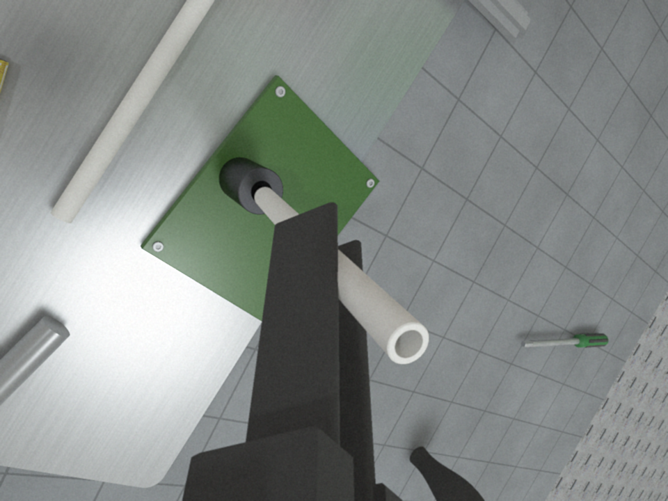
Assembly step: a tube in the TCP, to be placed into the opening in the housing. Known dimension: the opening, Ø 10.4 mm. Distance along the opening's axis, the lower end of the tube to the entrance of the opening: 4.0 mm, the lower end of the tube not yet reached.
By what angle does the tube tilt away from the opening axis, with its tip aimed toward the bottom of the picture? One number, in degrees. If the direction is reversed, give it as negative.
+1
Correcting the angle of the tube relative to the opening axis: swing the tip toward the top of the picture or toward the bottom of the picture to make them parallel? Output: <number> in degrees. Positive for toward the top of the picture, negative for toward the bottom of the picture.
+1
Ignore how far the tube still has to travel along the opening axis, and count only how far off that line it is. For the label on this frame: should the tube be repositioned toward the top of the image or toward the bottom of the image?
Top
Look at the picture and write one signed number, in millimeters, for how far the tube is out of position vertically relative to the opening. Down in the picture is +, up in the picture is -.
+1.8 mm
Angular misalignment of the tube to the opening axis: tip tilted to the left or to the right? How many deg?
8 degrees right
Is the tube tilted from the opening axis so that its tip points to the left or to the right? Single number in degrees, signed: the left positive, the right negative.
-8
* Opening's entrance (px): [261, 191]
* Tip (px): [264, 197]
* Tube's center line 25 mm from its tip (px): [277, 210]
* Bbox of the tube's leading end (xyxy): [254, 187, 274, 207]
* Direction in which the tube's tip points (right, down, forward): [-0.34, -0.31, 0.89]
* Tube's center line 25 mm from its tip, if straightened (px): [286, 210]
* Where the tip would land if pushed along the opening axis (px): [261, 195]
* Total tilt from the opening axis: 9 degrees
